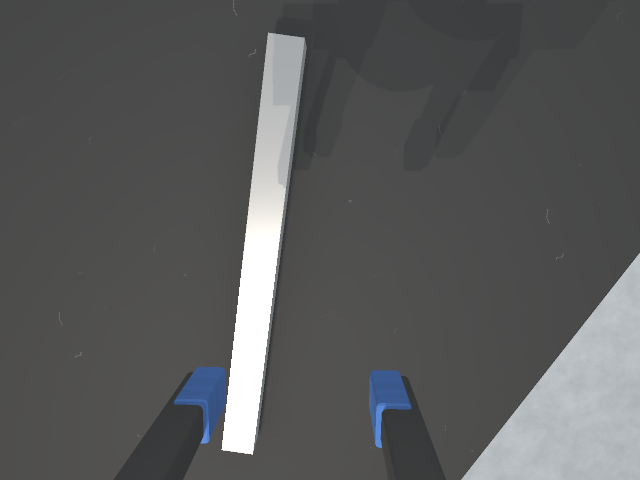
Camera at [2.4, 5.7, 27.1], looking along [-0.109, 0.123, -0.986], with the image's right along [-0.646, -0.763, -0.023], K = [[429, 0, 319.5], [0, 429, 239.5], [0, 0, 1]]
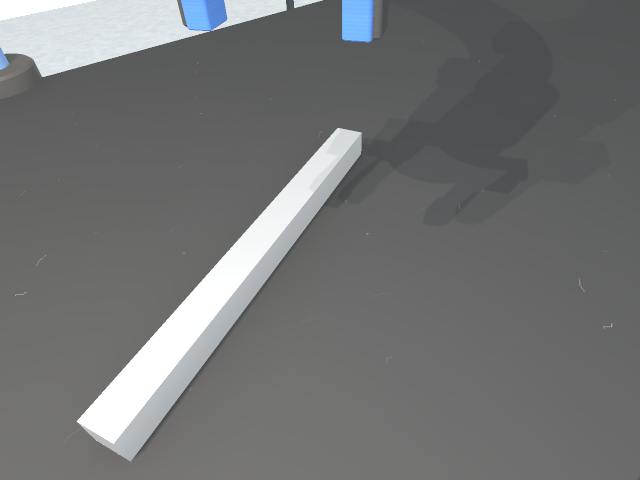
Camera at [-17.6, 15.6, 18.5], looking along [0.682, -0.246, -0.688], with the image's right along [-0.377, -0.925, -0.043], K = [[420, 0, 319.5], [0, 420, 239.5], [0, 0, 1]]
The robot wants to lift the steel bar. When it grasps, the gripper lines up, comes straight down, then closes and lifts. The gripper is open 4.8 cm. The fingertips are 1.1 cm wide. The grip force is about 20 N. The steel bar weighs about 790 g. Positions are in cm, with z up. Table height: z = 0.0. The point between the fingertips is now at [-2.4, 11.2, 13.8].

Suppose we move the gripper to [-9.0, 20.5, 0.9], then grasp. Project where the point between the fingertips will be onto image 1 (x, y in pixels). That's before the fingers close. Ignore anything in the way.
[269, 443]

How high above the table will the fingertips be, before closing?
0.9 cm

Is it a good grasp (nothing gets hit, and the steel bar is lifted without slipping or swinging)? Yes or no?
No

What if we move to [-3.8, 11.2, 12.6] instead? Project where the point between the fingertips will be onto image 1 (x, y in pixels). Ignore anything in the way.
[325, 398]

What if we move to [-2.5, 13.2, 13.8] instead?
[254, 426]

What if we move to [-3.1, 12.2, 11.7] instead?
[292, 390]

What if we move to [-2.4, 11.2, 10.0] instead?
[304, 342]

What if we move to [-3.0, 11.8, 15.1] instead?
[292, 435]

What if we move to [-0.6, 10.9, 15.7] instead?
[256, 370]

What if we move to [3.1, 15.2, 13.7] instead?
[100, 339]

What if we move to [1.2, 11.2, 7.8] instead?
[256, 266]
